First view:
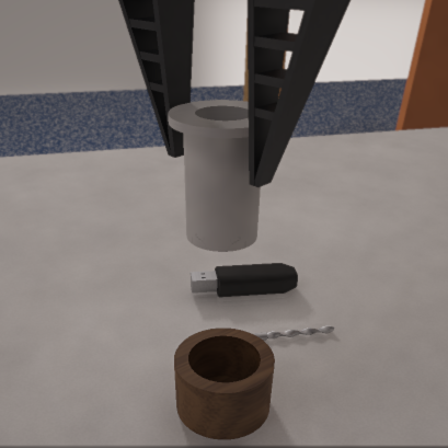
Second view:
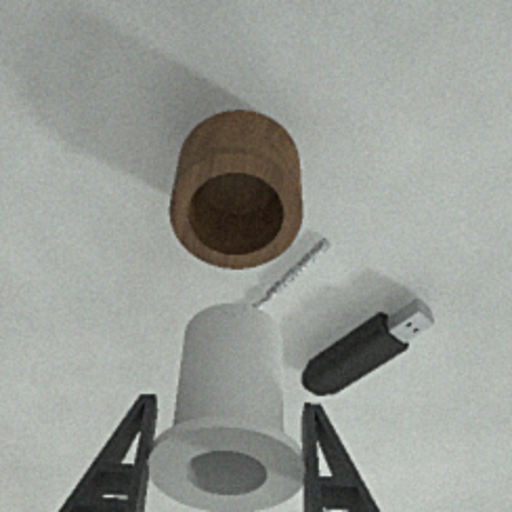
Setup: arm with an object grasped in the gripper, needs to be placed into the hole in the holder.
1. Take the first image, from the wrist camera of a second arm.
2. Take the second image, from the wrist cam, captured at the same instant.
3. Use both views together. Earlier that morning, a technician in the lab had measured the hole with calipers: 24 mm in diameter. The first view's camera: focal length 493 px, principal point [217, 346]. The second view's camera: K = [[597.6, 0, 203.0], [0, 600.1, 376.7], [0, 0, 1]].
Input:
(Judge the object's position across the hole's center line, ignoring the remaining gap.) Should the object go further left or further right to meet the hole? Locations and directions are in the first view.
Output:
right
